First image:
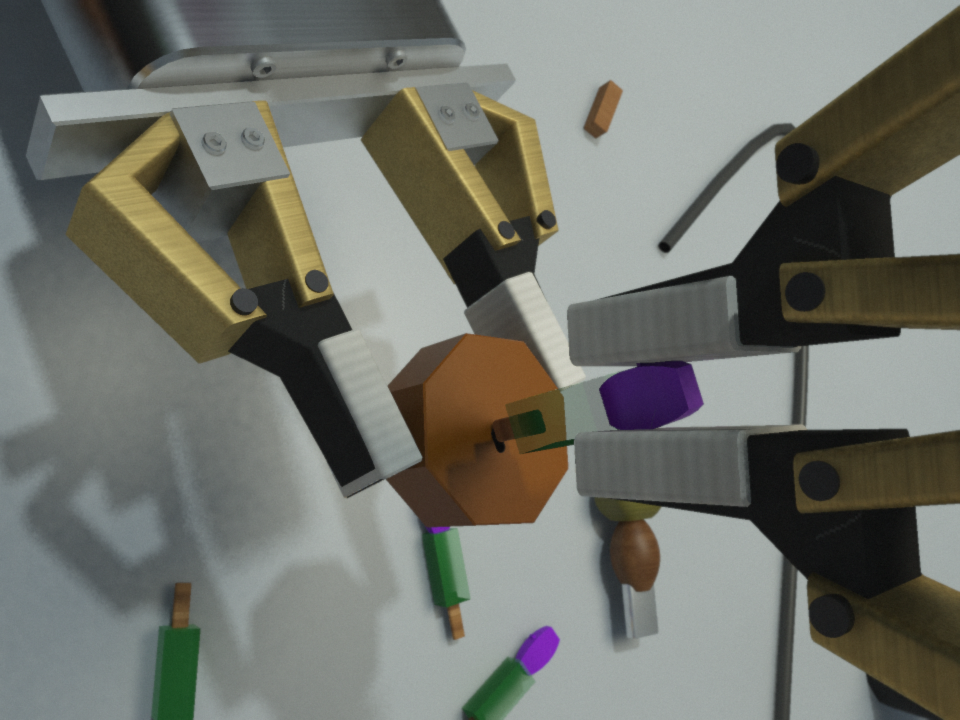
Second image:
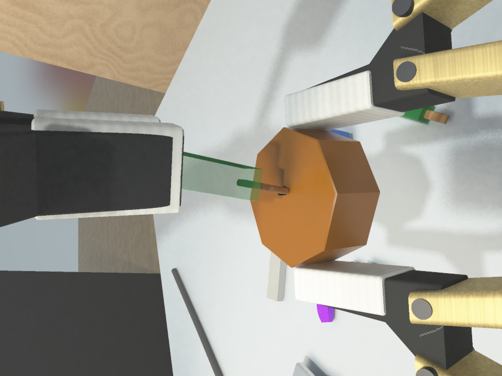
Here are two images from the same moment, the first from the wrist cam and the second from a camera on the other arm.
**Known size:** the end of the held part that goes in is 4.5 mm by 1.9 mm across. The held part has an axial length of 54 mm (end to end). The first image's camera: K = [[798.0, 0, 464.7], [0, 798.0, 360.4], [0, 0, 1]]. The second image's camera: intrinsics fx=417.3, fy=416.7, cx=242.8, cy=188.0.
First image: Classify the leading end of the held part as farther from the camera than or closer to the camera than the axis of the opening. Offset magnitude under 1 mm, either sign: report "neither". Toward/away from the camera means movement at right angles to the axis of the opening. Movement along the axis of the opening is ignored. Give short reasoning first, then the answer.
The first image: leading end at (498, 431), opening at (498, 440)
The second image: leading end at (283, 190), opening at (282, 191)
Let g be the gap along the axis, d the offset away from the first image's camera, and s the offset downward in the first image
s ≈ -1.9 mm
In the first image it looks 0.3 mm out along the axis: 0.66 g + 0.75 d + 0.01 s = 0.3
In the second image it looks -0.1 mm across the axis (down is positive): 0.98 d - 0.2 s = -0.1
Solving: g = 1.0 mm, d = -0.5 mm
Answer: neither
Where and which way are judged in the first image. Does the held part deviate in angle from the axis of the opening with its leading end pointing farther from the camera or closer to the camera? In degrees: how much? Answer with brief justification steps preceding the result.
Leading end at (498, 431)
50 mm back along its center line: (670, 391)
If it were straight, that would be at (711, 393)
The difference has a component of 35.5 px closer to the camera
At about 3.92 px/mm, that's 35.5 / 3.92 = 9.1 mm
Its tail end leans asin(9.1 / 50) = 10° that way, so its leading end points farther from the camera
Answer: Farther, 10 degrees
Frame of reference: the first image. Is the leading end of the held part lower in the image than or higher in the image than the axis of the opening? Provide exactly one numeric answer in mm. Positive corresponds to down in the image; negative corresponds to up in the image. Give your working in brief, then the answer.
Leading end at (498, 431), opening at (498, 440)
Gap along the axis ≈ 1.0 mm
Pushed straight in, it lands at (495, 431)
Its miss has a component of 9.2 px up in the image
Scale that way ≈ 4.97 px/mm
Offset = 9.2 / 4.97 = 1.9 mm
Answer: -1.9
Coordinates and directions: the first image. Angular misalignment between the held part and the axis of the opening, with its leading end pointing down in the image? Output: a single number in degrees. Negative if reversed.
2
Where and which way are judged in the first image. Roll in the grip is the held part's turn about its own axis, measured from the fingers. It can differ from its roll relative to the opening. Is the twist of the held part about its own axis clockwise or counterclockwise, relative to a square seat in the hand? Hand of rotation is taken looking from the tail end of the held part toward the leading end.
Counterclockwise
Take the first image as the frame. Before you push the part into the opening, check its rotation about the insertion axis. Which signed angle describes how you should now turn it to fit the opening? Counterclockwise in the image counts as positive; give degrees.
+7°
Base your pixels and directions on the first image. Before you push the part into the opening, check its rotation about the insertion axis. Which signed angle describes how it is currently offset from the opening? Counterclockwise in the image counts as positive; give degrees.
-7°
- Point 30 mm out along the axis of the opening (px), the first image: (611, 422)
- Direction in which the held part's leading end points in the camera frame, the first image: [-0.47, 0.19, 0.86]
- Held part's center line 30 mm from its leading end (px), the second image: (192, 173)
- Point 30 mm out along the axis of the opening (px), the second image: (189, 194)
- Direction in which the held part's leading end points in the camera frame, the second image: [0.81, 0.15, 0.56]
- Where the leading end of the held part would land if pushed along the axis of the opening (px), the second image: (286, 190)
